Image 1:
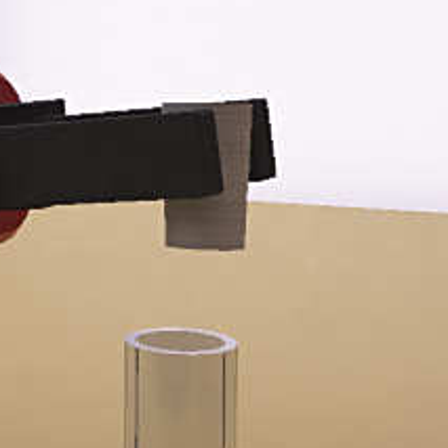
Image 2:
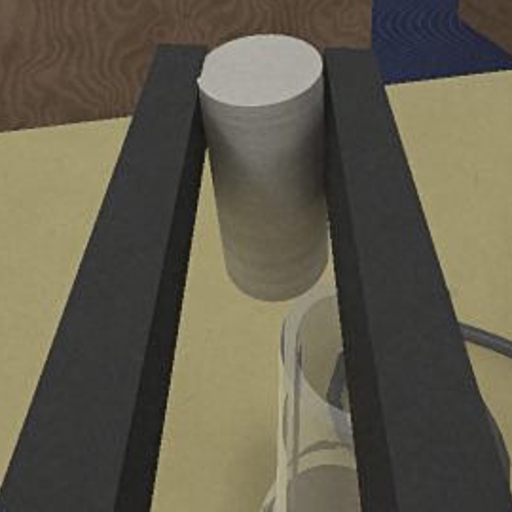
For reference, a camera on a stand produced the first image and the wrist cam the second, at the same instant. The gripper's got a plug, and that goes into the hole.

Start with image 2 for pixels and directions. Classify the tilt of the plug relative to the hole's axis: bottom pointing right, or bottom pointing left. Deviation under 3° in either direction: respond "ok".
right
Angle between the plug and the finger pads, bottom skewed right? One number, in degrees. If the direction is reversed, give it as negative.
6
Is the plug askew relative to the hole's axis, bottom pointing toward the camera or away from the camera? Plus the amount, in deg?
away, 3°
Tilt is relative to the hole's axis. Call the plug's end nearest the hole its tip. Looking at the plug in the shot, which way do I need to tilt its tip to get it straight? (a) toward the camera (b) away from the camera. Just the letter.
a
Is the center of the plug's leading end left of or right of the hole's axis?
left
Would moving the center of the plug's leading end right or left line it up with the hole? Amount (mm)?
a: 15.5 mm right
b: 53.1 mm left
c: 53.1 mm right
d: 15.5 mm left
a
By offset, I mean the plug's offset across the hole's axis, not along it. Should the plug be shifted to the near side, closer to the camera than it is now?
No
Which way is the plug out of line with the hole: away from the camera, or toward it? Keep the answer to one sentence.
It is out of line toward the camera.
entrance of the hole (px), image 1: (180, 340)
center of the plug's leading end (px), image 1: (204, 247)
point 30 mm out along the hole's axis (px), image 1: (181, 228)
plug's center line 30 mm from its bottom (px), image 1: (206, 135)
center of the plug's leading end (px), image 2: (276, 248)
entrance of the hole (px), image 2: (351, 347)
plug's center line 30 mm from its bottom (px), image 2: (263, 109)
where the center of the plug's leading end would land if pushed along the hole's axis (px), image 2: (274, 350)
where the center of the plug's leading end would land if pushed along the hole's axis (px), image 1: (203, 329)
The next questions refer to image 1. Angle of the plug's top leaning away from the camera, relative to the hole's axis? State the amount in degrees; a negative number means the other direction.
7
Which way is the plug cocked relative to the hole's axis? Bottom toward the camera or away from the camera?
toward
